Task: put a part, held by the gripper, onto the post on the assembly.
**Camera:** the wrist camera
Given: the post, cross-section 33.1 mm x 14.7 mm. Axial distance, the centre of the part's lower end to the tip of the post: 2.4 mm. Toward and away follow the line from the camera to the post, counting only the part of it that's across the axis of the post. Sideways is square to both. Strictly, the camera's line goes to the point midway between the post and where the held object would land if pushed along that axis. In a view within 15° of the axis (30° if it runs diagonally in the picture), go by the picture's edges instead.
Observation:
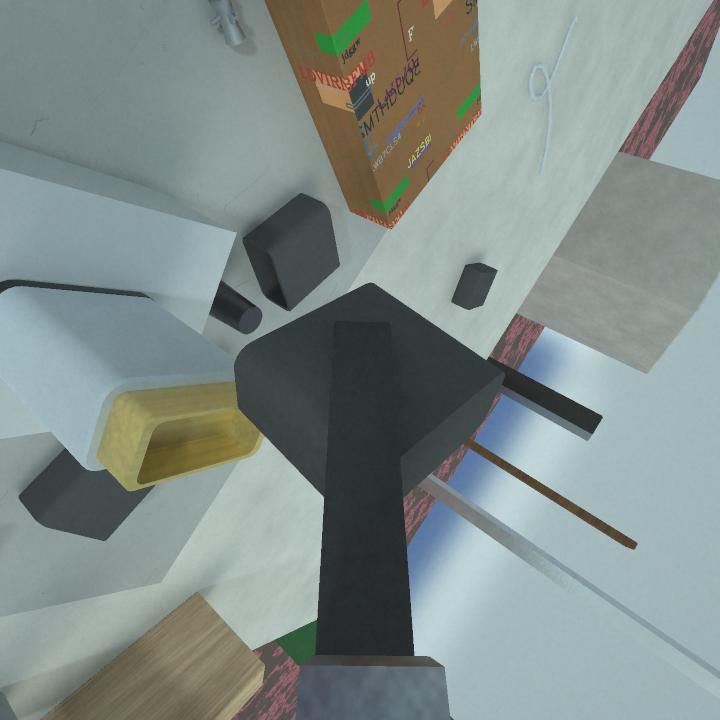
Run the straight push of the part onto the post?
Not yet. Tilt the part's rear end 6.7° toward the top of the picture, pivoting on its leading end. Turn it 32.0° clockwise, as seen from its rear end. Shift the part 27.1 mm toward the bottom of the picture and 4.4 mm to the near side. Then slide it straight on.
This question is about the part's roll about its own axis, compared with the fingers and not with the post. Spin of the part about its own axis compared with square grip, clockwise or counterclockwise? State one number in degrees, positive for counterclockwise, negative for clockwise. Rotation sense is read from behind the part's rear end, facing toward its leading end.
-2.3
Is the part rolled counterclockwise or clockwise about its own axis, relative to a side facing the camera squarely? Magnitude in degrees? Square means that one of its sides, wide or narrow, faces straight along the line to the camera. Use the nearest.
35.5° clockwise
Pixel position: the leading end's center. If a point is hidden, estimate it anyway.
[311, 344]
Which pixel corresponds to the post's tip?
[211, 440]
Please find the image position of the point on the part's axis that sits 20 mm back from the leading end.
[379, 401]
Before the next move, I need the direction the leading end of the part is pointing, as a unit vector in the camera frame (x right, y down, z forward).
[-0.70, -0.56, 0.45]
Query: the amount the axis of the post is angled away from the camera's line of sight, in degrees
56.1
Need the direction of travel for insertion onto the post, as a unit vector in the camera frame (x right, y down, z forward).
[-0.77, -0.47, 0.44]
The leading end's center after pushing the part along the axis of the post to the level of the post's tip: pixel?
[303, 339]
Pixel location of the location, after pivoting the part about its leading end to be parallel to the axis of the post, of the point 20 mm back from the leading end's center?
[386, 392]
